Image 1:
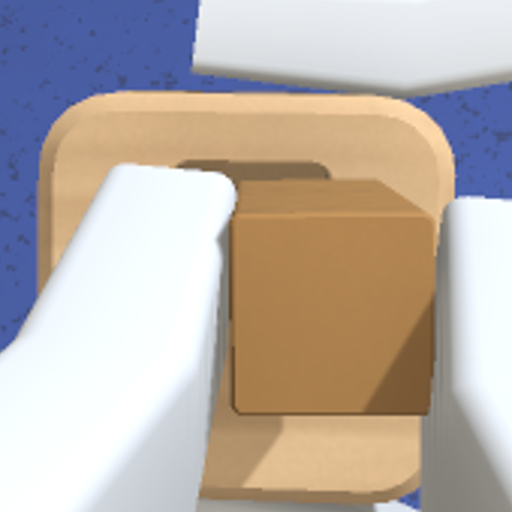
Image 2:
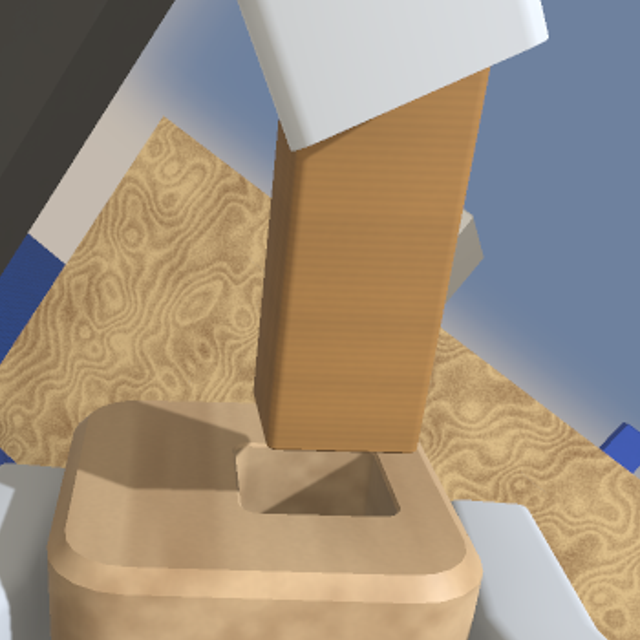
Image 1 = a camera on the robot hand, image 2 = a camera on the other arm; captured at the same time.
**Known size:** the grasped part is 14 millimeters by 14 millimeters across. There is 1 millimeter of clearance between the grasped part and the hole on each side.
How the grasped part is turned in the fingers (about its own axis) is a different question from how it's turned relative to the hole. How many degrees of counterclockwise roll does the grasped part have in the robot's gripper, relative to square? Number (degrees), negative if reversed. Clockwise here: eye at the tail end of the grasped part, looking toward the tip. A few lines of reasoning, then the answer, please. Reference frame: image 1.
Across its tip, its midline runs from (235, 253) to (383, 251)
Square in the fingers, that would run from (236, 245) to (382, 259)
So it's rolled about 6° counterclockwise
Answer: 6
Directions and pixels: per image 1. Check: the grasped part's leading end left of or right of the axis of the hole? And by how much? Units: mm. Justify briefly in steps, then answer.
Tip at (309, 252), hole at (249, 242)
Gap along the axis ≈ 9.3 mm
Pushed straight in, it lands at (307, 242)
Its miss has a component of 57.7 px right
Scale that way ≈ 9.89 px/mm
Offset = 57.7 / 9.89 = 5.8 mm
Answer: Right, 5.8 mm
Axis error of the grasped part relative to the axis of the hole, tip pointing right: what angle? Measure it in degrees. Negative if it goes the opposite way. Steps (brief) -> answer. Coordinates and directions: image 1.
Tip at (309, 252)
30 mm back along its center line: (323, 292)
If it were straight, that would be at (318, 298)
The difference has a component of 5.3 px right
At about 13.24 px/mm, that's 5.3 / 13.24 = 0.4 mm
Its tail end leans asin(0.4 / 30) = 1° that way, so its tip points left
Answer: -1
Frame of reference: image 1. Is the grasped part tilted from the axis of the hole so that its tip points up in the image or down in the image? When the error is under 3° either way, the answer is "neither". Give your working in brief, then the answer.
Tip at (309, 252)
30 mm back along its center line: (323, 292)
If it were straight, that would be at (318, 298)
The difference has a component of 6.0 px up in the image
At about 13.05 px/mm, that's 6.0 / 13.05 = 0.5 mm
Its tail end leans asin(0.5 / 30) = 1° that way, so its tip points down in the image
Answer: neither
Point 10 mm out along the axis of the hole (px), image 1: (247, 253)
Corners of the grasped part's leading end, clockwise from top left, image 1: (235, 180), (382, 178), (383, 324), (236, 325)
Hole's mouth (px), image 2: (311, 477)
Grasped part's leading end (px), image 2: (329, 421)
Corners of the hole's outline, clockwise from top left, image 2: (234, 443), (372, 447), (400, 515), (242, 511)
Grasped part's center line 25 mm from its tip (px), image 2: (366, 154)
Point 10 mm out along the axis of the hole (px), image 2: (321, 391)
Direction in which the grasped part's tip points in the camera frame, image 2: [-0.03, 0.87, 0.49]
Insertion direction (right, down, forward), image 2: [-0.01, 0.88, 0.48]
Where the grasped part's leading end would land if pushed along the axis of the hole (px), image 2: (320, 503)
